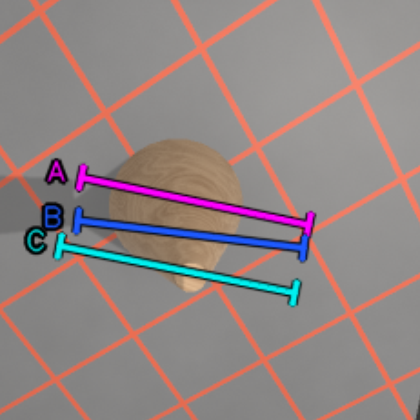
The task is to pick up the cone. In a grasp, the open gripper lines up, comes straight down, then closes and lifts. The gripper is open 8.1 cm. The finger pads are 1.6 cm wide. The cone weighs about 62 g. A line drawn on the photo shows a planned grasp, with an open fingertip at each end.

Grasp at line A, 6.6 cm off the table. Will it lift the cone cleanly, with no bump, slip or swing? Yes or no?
No
